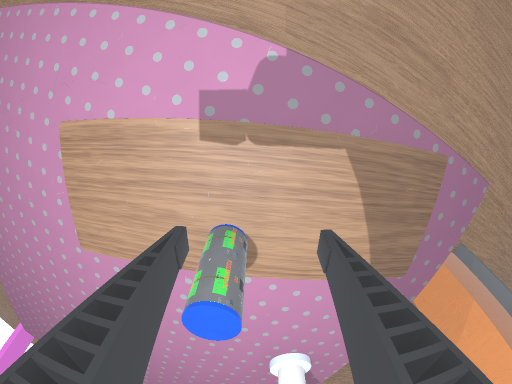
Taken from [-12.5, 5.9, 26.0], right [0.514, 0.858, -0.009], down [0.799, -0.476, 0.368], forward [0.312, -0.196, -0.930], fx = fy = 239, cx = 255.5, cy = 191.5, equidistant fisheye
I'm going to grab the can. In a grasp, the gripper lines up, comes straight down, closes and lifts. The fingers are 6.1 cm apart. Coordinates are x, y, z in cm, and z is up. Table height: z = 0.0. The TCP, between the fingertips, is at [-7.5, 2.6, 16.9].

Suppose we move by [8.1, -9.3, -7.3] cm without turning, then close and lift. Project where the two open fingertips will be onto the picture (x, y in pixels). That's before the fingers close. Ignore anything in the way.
[187, 295] and [247, 299]

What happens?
It's held firmly, and lifts cleanly.

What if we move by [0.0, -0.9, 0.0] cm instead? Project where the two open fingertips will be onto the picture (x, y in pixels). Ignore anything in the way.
[174, 245] and [302, 249]

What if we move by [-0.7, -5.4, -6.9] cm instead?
[155, 212] and [229, 215]

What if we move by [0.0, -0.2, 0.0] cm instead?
[184, 240] and [314, 243]

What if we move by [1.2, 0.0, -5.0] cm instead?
[218, 211] and [309, 213]

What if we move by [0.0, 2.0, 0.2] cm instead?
[222, 221] and [358, 223]

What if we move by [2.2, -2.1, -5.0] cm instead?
[202, 234] and [288, 236]

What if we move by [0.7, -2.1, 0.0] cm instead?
[166, 265] and [285, 271]

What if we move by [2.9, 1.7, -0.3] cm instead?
[251, 263] and [365, 260]
